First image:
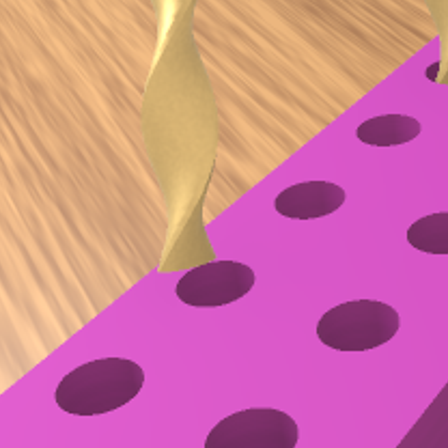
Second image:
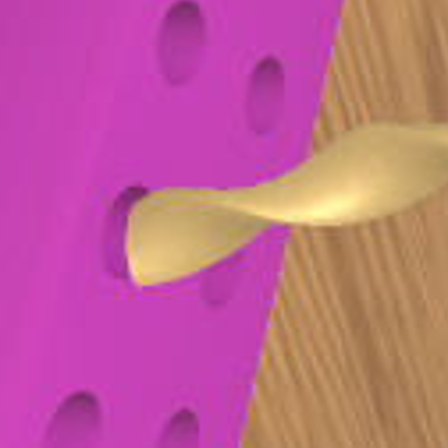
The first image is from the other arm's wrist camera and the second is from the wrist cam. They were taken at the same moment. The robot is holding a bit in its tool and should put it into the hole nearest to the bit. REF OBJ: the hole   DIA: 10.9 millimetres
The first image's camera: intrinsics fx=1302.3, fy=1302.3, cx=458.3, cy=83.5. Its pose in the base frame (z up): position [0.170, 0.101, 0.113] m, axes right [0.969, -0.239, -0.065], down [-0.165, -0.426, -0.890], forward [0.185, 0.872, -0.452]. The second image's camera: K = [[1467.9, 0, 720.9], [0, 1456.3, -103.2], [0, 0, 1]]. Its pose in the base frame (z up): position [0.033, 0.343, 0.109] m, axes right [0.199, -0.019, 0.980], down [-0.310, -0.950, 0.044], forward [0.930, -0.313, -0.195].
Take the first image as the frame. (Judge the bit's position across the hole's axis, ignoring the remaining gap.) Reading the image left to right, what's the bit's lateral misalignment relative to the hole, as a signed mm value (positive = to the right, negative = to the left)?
-3 mm

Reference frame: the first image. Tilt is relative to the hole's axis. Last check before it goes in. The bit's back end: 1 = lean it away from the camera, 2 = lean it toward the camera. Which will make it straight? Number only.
2

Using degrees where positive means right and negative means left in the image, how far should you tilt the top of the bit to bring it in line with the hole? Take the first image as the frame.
-7°

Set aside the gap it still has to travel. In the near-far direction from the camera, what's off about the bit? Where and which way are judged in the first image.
It's too far from the camera.

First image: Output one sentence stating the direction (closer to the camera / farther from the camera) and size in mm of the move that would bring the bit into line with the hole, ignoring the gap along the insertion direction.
Move it 1 mm closer to the camera.
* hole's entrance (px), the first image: [215, 283]
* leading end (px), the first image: [187, 263]
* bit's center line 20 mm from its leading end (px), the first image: [179, 118]
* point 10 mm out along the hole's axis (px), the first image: [204, 222]
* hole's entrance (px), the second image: [129, 231]
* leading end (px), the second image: [139, 243]
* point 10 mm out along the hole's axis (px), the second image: [208, 239]
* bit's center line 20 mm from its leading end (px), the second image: [294, 195]
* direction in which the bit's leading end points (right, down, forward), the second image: [-0.93, 0.31, 0.18]
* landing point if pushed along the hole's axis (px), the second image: [112, 240]
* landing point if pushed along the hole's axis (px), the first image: [191, 284]
